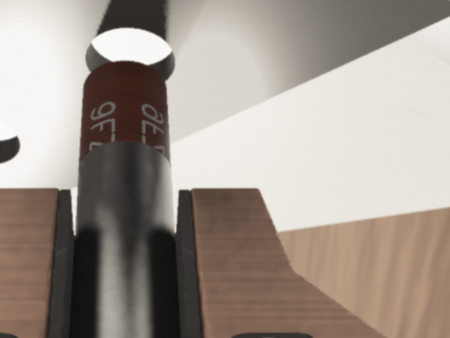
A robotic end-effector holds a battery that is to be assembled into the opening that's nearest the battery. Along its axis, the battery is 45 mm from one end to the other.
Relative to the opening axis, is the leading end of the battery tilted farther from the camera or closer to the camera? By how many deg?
Farther, 5°
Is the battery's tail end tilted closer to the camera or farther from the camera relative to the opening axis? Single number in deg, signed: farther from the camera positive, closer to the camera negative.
-5
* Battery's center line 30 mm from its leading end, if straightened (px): (101, 314)
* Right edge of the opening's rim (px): (175, 66)
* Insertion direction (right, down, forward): [0.08, -0.70, 0.71]
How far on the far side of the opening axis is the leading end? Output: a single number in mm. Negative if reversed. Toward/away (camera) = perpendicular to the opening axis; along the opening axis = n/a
1.6
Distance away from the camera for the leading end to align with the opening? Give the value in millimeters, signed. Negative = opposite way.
-1.6
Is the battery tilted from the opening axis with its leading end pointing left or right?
Left
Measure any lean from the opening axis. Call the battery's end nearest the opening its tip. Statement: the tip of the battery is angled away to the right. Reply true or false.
false
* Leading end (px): (124, 89)
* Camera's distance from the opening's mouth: 10.6 cm
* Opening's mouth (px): (130, 61)
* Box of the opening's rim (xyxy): [85, 28, 175, 91]
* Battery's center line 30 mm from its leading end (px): (124, 302)
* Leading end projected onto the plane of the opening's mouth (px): (126, 69)
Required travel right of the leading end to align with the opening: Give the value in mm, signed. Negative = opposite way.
0.3
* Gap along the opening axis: 3.3 mm
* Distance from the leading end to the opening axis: 1.6 mm
